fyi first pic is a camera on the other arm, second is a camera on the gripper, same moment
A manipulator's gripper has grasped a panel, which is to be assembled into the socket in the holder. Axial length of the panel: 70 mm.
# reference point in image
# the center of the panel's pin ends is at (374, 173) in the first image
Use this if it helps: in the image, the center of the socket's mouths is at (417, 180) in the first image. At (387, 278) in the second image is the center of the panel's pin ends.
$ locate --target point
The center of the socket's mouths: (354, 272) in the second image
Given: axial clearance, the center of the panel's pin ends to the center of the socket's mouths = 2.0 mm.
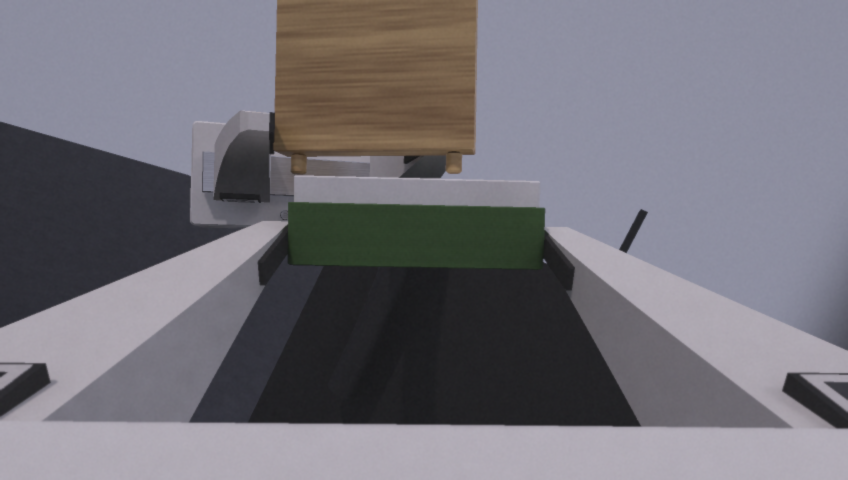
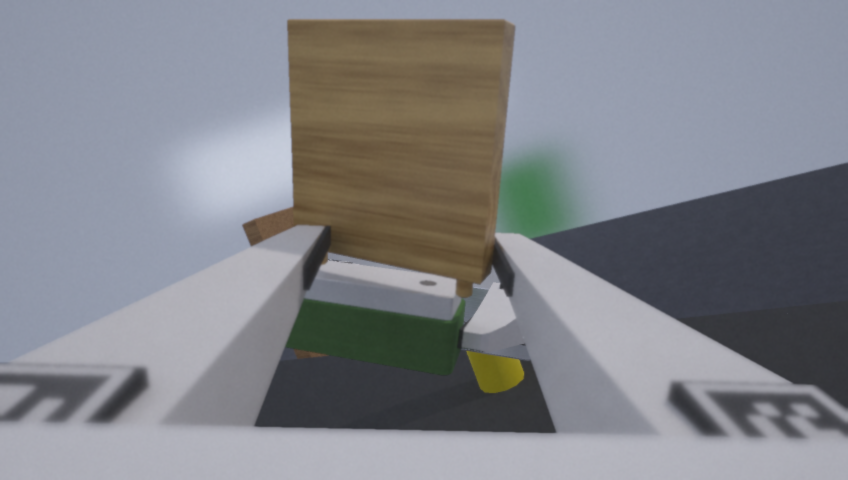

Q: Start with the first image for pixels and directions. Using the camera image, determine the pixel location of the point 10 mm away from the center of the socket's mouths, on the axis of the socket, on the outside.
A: (418, 144)
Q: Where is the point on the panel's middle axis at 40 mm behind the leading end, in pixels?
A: (376, 41)
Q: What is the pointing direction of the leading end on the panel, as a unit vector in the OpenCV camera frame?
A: [-0.02, 1.00, -0.02]
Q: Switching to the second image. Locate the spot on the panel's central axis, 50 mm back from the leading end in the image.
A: (392, 103)
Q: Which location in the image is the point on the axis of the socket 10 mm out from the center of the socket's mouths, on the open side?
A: (355, 242)
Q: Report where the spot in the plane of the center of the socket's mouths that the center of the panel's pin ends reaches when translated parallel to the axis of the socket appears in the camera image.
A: (387, 284)
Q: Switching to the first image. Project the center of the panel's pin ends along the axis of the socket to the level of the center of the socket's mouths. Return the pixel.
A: (374, 180)
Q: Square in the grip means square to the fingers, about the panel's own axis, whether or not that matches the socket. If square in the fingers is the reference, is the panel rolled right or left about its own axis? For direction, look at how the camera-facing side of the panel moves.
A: left
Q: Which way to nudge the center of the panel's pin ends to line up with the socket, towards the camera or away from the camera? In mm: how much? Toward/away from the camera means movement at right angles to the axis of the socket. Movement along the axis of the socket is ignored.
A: towards, 7.4 mm
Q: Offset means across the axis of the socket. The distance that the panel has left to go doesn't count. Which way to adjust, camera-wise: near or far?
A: Near.
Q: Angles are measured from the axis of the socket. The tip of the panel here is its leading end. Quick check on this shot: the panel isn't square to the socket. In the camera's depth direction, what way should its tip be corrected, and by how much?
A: Away from the camera, 5°
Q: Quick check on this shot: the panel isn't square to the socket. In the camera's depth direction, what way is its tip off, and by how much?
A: Toward the camera, 5°
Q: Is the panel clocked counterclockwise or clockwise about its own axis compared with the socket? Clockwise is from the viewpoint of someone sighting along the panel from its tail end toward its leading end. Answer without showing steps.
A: clockwise
